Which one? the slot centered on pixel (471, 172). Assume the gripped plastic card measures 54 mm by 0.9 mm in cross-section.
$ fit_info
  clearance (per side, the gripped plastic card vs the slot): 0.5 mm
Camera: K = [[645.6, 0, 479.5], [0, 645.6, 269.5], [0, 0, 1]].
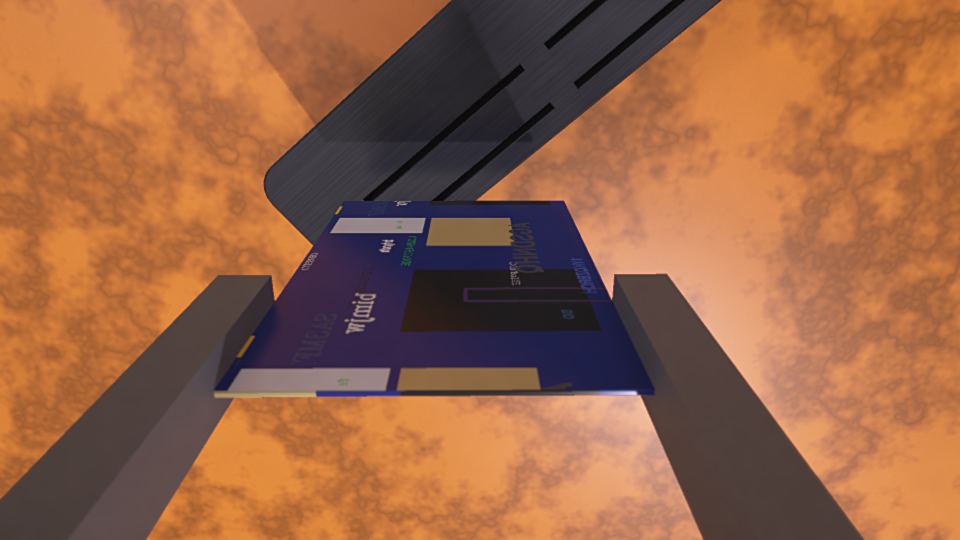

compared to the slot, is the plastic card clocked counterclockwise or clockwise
clockwise
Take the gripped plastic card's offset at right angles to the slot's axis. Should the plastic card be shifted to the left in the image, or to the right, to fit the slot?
It should be shifted to the right.
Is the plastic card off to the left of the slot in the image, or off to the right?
It's off to the left.
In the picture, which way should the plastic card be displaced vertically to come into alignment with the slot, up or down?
Up
